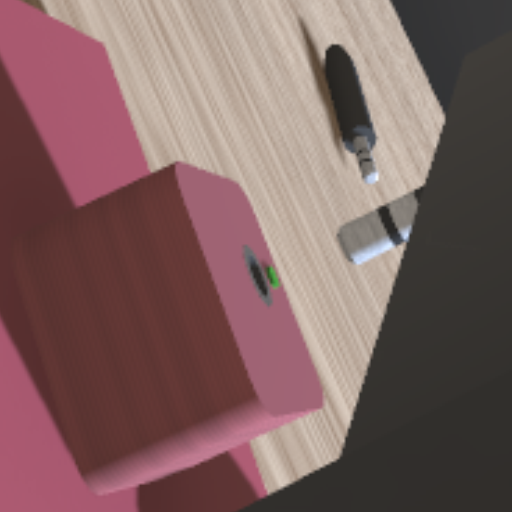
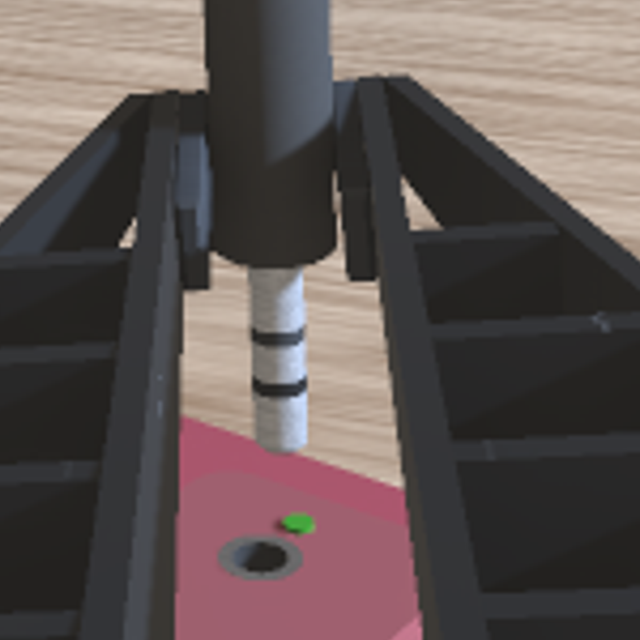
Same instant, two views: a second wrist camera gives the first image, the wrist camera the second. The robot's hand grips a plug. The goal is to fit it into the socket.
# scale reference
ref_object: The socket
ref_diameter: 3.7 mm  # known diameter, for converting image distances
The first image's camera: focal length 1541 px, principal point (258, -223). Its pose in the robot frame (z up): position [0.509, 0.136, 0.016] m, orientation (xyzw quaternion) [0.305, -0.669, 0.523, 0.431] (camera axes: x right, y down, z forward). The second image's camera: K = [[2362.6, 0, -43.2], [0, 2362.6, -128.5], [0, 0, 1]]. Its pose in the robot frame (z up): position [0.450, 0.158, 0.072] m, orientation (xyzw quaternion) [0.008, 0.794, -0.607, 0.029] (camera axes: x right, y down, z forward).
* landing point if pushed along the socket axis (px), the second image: (283, 549)
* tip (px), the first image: (343, 248)
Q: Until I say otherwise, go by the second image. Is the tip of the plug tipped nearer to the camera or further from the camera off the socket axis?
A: nearer
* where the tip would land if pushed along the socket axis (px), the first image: (265, 283)
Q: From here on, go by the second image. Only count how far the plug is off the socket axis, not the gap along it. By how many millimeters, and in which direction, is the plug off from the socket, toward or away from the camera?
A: 1.1 mm away from the camera
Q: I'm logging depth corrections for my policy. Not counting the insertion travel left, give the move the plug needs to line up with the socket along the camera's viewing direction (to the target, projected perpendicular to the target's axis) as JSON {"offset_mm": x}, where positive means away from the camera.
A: {"offset_mm": -1.1}
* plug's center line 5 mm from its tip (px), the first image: (394, 223)
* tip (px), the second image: (281, 445)
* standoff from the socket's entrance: 7.6 mm
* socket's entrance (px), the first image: (257, 275)
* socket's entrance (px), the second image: (260, 557)
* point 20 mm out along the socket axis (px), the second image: (253, 278)
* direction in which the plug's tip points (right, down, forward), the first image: [-0.89, 0.45, 0.05]
